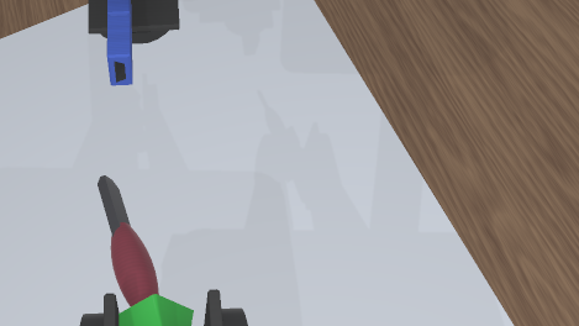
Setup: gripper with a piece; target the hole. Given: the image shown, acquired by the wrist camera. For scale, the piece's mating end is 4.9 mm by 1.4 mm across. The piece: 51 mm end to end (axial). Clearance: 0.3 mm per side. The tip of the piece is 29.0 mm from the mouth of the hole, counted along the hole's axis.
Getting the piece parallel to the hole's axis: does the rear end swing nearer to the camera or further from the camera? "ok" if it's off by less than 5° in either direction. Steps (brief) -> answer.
If it were straight, the piece would be seen about 55° from end-on
It's seen about 53° from end-on
Its rear end leans 55 - 53 = 2° nearer to the camera, so its tip points further from the camera
Final answer: ok
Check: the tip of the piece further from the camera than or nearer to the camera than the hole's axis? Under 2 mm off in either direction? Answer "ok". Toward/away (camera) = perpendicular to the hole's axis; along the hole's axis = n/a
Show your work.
Tip at (106, 178), hole at (120, 71)
Gap along the axis ≈ 29.0 mm
Pushed straight in, it lands at (107, 53)
Its miss has a component of 17.7 px nearer to the camera
Scale that way ≈ 3.8 px/mm
Offset = 17.7 / 3.8 = 4.7 mm
Final answer: Nearer
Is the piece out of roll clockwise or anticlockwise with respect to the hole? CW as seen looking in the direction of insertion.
Anticlockwise
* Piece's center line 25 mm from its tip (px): (146, 308)
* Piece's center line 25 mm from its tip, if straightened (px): (105, 316)
